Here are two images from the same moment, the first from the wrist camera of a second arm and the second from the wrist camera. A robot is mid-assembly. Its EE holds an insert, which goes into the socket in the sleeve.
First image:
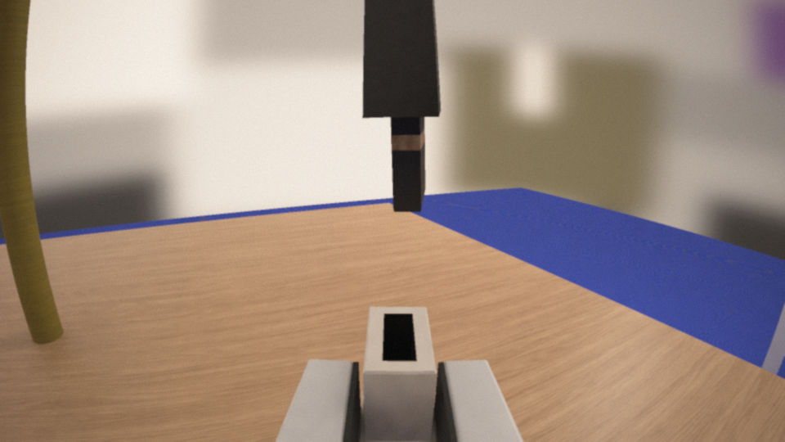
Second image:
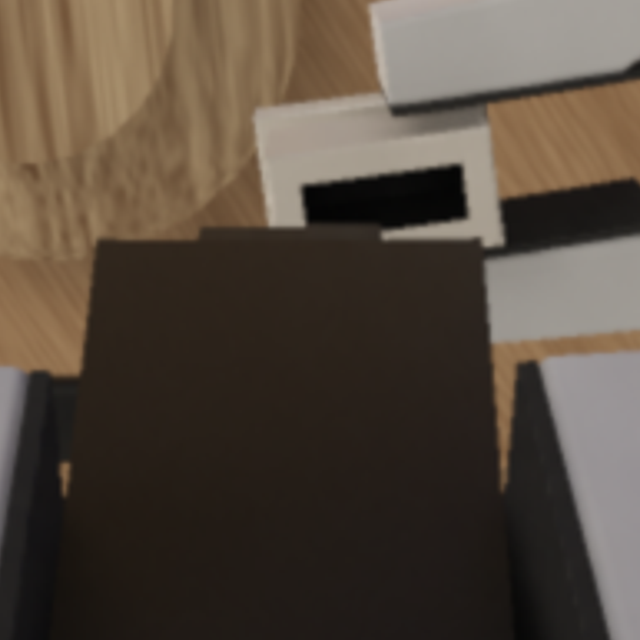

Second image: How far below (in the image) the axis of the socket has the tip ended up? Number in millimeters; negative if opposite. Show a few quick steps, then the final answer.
Tip at [290, 251], socket at [385, 202]
Gap along the axis ≈ 24.4 mm
Pushed straight in, it lands at [293, 195]
Its miss has a component of 7.7 px toward the top of the picture
Scale that way ≈ 9.51 px/mm
Offset = 7.7 / 9.51 = 0.8 mm
Answer: -0.8

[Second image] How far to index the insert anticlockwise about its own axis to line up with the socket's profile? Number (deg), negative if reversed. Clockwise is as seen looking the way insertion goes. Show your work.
Across its tip, its midline runs from [205, 251] to [375, 250]
Matched to the socket, that would run from [206, 261] to [374, 240]
So it's rolled about 7° clockwise
Answer: 7

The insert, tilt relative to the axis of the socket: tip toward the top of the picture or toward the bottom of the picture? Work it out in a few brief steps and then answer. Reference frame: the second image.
Tip at [290, 251]
50 mm back along its center line: [286, 482]
If it were straight, that would be at [278, 452]
The difference has a component of 30.3 px toward the bottom of the picture
At about 15.66 px/mm, that's 30.3 / 15.66 = 1.9 mm
Its rear end leans asin(1.9 / 50) = 2° that way, so its tip points toward the top of the picture
Answer: Up
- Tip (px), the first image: [410, 201]
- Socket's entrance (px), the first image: [398, 335]
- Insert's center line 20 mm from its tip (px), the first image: [408, 96]
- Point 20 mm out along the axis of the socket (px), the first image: [400, 238]
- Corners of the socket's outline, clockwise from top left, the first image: [383, 313], [412, 313], [417, 361], [382, 361]
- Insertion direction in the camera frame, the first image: [-0.01, 0.95, 0.30]
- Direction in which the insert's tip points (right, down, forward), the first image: [0.03, 0.95, 0.30]
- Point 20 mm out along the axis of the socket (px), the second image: [394, 248]
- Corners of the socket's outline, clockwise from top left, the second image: [299, 184], [462, 162], [470, 219], [307, 242]
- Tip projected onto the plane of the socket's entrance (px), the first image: [407, 311]

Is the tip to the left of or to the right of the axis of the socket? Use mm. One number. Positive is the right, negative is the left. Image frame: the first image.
1.7

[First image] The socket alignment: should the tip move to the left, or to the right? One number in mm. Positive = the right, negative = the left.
-1.7
